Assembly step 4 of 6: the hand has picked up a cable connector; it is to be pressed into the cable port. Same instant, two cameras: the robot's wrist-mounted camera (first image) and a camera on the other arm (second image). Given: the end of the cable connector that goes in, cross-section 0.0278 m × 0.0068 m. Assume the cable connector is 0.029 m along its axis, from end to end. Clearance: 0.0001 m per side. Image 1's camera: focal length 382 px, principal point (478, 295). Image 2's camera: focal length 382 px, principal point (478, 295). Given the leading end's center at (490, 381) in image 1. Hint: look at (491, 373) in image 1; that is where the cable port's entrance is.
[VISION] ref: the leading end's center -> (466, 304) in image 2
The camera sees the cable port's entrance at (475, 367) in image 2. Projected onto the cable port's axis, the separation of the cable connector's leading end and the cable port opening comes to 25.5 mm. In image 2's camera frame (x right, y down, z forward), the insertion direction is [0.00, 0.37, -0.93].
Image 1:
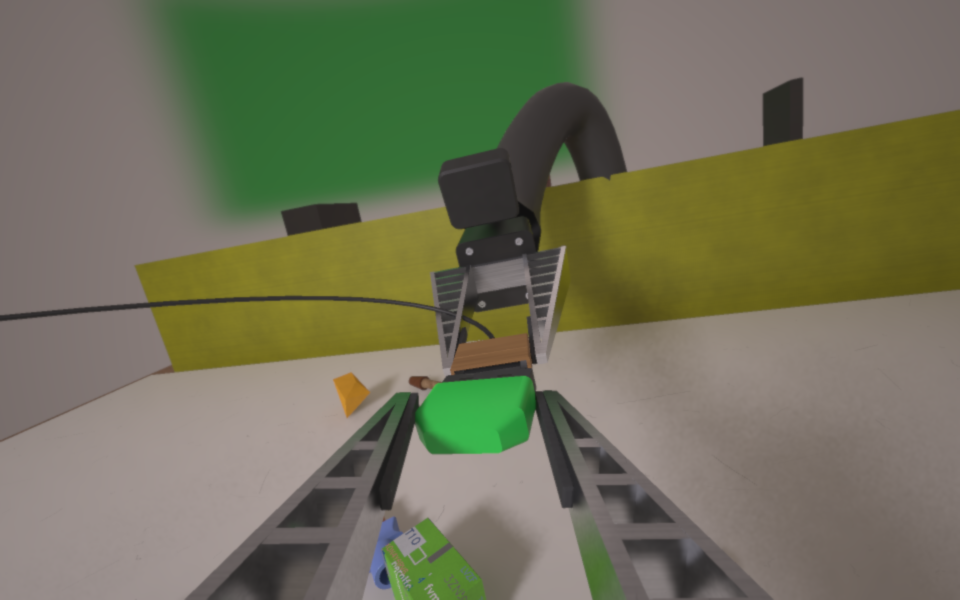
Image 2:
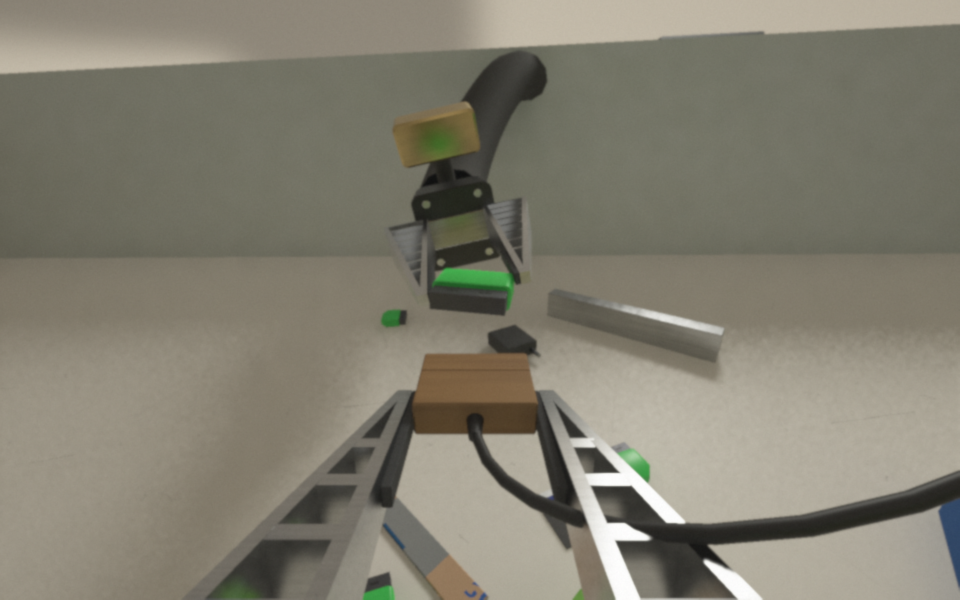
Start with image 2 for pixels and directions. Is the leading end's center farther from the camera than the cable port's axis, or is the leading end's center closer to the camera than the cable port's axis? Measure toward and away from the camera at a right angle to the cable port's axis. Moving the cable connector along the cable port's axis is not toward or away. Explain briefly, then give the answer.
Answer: Image 2: leading end at (466, 304), cable port at (475, 367)
Image 1: leading end at (490, 381), cable port at (491, 373)
Let g be the gap along the axis, d the offset away from image 2's camera, and s the offset to the right in image 2
s ≈ -3.9 mm
In image 2 it looks 22.3 mm out along the axis: 0.53 g - 0.85 d - 0.03 s = 22.3
In image 1 it looks 2.2 mm out along the axis: 0.47 g + 0.83 d + 0.32 s = 2.2
Solving: g = 25.4 mm, d = -10.2 mm
Answer: closer

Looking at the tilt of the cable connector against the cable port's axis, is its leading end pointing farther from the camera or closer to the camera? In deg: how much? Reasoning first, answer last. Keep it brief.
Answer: Leading end at (466, 304)
20 mm back along its center line: (476, 285)
If it were straight, that would be at (467, 285)
The difference has a component of 0.5 px closer to the camera
At about 2.32 px/mm, that's 0.5 / 2.32 = 0.2 mm
Its rear end leans asin(0.2 / 20) = 1° that way, so its leading end points farther from the camera
Answer: farther, 1°

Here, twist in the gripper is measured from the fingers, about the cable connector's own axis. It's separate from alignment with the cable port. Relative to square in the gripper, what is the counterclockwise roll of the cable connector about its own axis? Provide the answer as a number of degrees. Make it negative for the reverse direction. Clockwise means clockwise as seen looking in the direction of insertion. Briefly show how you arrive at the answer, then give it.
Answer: Across its leading end, its midline runs from (428, 300) to (505, 307)
Square in the fingers, that would run from (430, 308) to (504, 299)
So it's rolled about 13° counterclockwise
Answer: +13

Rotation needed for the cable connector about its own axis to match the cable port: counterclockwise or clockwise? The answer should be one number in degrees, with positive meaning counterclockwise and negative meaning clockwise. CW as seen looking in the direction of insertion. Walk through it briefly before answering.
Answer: Across its leading end, its midline runs from (428, 300) to (505, 307)
Matched to the cable port, that would run from (429, 301) to (505, 306)
So it's rolled about 1° counterclockwise
Answer: -1

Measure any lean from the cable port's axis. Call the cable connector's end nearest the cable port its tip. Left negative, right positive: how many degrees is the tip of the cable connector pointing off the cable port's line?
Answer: -10°

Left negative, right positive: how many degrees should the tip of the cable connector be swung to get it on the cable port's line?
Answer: 10°

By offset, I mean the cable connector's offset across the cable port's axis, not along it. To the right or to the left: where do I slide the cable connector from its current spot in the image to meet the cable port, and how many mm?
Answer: To the right, 3.9 mm

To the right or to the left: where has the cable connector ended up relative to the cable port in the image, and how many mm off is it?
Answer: To the left, 3.9 mm
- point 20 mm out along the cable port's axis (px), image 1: (487, 402)
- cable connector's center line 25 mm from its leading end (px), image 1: (466, 431)
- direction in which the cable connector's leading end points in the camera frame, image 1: [0.26, -0.30, 0.92]
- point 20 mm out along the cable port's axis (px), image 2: (476, 337)
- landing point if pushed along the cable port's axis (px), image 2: (463, 337)
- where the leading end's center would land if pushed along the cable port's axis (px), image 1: (494, 347)
